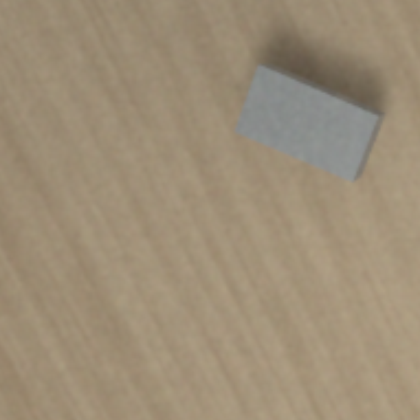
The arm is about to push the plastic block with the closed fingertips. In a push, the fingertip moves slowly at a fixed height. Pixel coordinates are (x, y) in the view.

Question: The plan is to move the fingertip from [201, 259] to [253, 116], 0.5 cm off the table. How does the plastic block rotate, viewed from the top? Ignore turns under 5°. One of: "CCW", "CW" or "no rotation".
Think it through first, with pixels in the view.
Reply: In the view, it goes mostly up.
The center of mass is at [311, 122].
The push's line passes left of the center of mass.
Pushing up, left of the center of mass, turns it clockwise.
Answer: CW
